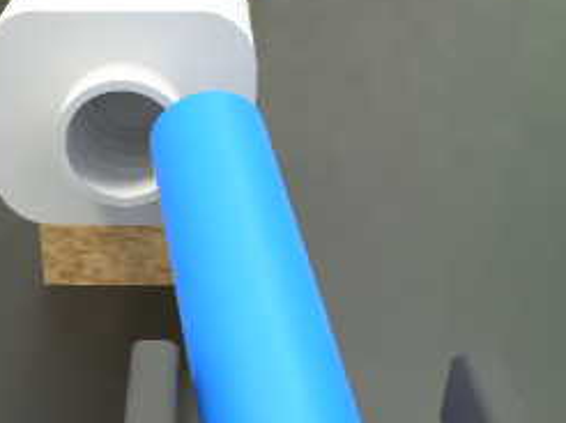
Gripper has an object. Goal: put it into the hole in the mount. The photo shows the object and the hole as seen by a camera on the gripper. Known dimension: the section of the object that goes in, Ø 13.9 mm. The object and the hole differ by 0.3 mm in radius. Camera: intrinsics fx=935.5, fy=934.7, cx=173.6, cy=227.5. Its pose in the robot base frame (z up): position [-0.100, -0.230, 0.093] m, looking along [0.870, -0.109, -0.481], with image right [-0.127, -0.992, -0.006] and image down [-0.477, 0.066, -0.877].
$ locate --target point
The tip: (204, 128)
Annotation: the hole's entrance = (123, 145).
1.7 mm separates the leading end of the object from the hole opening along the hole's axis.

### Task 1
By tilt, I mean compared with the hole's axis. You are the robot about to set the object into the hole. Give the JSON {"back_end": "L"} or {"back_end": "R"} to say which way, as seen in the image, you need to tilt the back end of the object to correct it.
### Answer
{"back_end": "L"}
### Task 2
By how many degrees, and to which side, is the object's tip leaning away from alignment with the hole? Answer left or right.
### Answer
10 degrees, left
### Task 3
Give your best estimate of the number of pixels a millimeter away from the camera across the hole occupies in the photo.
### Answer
7.3
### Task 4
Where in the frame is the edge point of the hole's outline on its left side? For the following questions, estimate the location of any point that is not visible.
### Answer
(65, 140)
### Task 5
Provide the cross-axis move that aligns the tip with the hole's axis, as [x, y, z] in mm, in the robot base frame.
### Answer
[1.5, 10.0, -3.1]
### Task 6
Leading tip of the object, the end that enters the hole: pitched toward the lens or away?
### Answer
Toward the lens
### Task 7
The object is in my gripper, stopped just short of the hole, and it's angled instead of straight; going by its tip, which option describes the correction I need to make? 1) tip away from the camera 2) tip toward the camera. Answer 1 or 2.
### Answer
1
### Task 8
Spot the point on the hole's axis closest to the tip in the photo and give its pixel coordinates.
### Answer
(122, 150)
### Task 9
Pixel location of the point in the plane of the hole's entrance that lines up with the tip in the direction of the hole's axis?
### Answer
(204, 122)
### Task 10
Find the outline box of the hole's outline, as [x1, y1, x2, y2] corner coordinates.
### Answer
[65, 90, 180, 196]
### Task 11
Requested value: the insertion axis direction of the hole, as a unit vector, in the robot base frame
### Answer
[0.99, -0.15, 0.00]
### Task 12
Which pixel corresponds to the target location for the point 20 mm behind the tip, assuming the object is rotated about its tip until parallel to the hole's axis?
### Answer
(205, 203)
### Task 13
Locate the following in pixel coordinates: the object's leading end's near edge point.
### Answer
(210, 94)
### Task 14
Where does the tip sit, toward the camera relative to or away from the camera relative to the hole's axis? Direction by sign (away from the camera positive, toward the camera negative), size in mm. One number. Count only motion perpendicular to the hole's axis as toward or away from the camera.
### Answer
-4
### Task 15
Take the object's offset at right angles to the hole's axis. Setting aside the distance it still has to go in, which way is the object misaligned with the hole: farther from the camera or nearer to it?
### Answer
Nearer
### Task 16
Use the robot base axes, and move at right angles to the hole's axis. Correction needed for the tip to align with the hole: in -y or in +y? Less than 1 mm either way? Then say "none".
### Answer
+y
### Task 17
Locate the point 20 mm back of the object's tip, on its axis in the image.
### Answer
(233, 243)
